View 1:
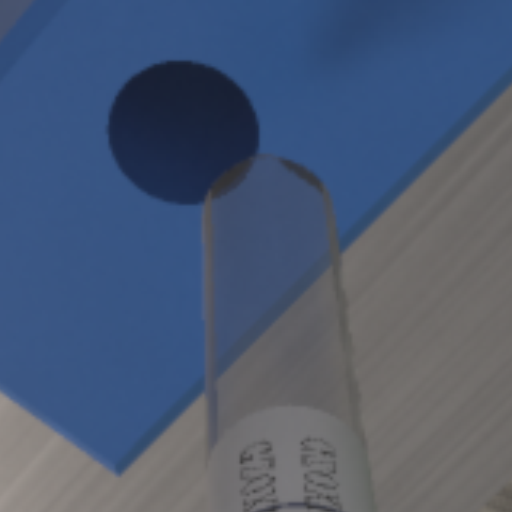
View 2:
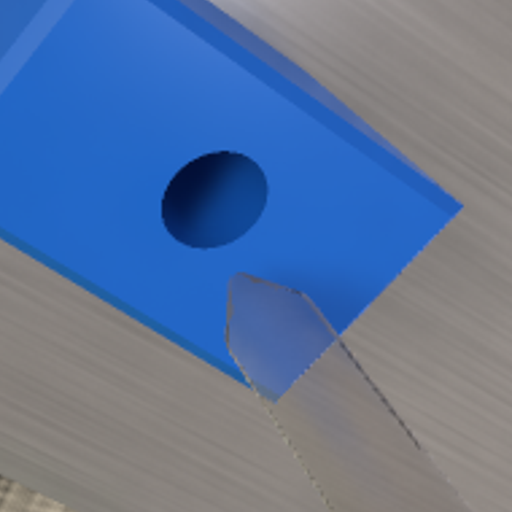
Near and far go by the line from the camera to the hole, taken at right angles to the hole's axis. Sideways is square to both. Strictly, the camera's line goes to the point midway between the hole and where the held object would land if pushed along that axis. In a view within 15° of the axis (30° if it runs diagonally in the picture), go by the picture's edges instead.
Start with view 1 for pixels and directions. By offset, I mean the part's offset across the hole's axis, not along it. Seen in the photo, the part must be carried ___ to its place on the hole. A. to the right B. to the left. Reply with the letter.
B

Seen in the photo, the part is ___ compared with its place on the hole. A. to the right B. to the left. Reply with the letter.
A

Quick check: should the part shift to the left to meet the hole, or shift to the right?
It should shift to the left.

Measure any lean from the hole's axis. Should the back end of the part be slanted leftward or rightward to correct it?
It should be slanted leftward.

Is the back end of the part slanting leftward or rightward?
It slants rightward.

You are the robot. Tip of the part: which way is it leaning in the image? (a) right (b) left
b

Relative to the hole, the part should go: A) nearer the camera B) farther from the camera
B

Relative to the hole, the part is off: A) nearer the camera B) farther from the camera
A
